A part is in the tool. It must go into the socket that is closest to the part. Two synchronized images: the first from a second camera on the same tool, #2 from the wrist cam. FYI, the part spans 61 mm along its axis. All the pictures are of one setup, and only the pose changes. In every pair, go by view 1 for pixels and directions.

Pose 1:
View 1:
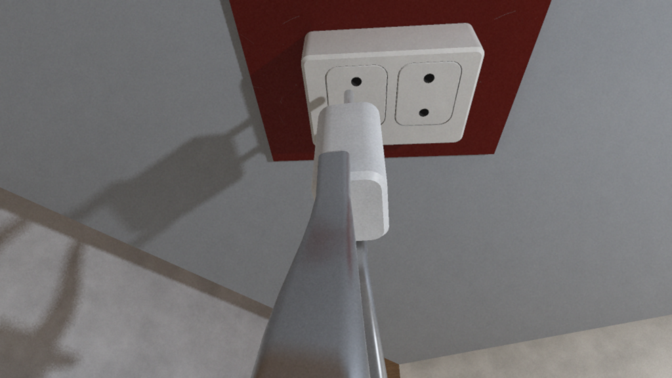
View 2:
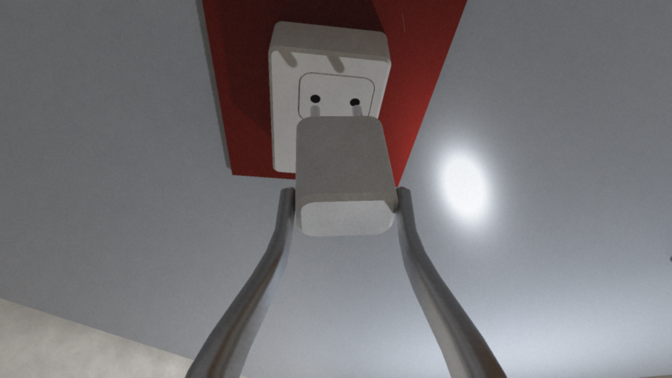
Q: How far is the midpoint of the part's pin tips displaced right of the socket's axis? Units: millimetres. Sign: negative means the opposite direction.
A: -2.8
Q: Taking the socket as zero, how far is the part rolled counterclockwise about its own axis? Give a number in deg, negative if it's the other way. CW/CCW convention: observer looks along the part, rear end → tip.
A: 4
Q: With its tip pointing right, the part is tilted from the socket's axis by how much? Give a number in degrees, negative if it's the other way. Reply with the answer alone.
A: 0
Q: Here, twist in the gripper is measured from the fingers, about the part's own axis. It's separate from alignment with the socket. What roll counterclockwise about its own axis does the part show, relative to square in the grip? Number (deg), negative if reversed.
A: -3
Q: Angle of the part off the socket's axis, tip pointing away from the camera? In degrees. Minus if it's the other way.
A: 4
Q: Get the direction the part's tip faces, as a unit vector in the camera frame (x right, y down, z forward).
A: [0.02, -0.72, 0.70]

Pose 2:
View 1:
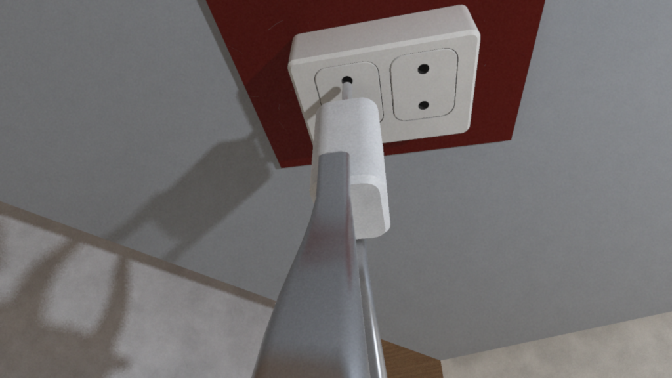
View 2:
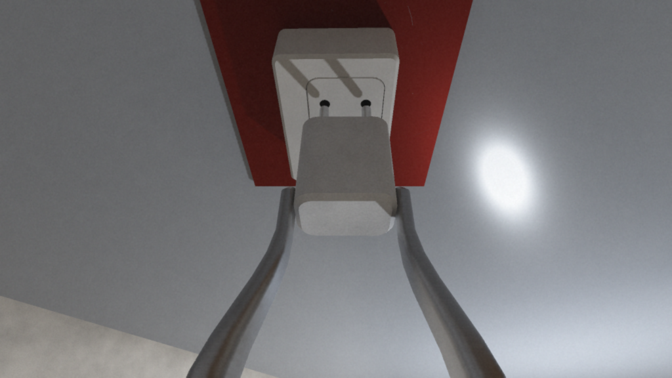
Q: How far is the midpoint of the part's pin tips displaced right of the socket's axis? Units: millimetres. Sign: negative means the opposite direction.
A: 0.0
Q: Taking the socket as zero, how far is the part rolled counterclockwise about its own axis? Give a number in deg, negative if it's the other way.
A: 0
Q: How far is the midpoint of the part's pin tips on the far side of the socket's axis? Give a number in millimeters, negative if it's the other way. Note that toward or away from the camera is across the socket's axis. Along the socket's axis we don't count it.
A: 0.0
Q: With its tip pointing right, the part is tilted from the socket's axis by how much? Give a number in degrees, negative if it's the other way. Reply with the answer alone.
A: 0
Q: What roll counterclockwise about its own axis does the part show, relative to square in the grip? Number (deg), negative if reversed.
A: 0
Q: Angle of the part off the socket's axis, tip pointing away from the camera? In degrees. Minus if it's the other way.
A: 0
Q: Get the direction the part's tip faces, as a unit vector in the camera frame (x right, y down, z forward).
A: [0.02, -0.77, 0.64]
